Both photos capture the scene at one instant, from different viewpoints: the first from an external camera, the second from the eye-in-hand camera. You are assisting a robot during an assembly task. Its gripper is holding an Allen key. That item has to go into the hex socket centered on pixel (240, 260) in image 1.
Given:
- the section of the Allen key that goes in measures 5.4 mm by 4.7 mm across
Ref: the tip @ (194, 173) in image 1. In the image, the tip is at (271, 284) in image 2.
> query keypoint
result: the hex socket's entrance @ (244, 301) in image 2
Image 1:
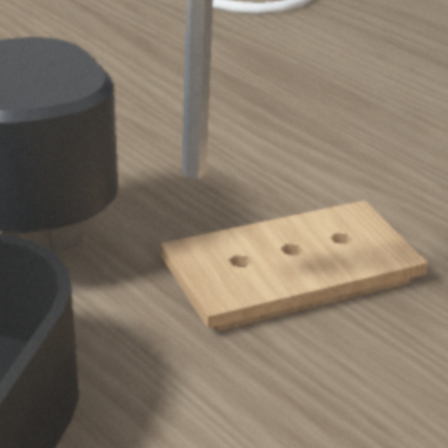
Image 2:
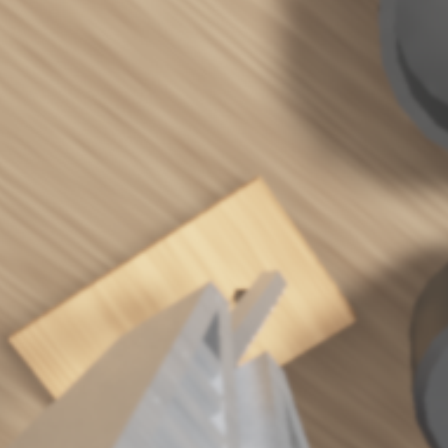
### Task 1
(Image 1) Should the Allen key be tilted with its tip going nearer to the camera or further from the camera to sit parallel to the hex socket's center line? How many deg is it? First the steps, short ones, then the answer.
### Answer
Tip at (194, 173)
30 mm back along its center line: (197, 56)
If it were straight, that would be at (193, 47)
The difference has a component of 7.9 px nearer to the camera
At about 1.88 px/mm, that's 7.9 / 1.88 = 4.2 mm
Its tail end leans asin(4.2 / 30) = 8° that way, so its tip points further from the camera
=> 8 degrees nearer

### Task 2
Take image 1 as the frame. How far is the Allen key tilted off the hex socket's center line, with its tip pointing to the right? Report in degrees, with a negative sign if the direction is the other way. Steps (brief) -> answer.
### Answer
Tip at (194, 173)
30 mm back along its center line: (197, 56)
If it were straight, that would be at (193, 47)
The difference has a component of 4.7 px to the right
At about 4.86 px/mm, that's 4.7 / 4.86 = 1.0 mm
Its tail end leans asin(1.0 / 30) = 2° that way, so its tip points to the left
=> -2

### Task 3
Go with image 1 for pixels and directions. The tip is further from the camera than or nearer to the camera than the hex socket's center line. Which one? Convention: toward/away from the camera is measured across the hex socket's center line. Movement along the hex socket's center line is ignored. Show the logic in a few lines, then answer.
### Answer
Image 1: tip at (194, 173), hex socket at (240, 260)
Image 2: tip at (271, 284), hex socket at (244, 301)
Let g be the gap along the axis, d the offset away from image 1's camera, and s the offset to the right in image 1
s ≈ -11.0 mm
In image 1 it looks 19.2 mm out along the axis: 0.83 g + 0.56 d + 0.01 s = 19.2
In image 2 it looks -4.0 mm out along the axis: 0.36 g + 0.82 d + 0.44 s = -4.0
Solving: g = 32.1 mm, d = -13.1 mm
=> nearer
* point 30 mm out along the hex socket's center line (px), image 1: (242, 153)
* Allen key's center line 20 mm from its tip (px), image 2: (252, 311)
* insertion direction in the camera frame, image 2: [0.05, -0.38, 0.92]
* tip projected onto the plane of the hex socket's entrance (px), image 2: (286, 227)
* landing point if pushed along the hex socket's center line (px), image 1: (194, 291)
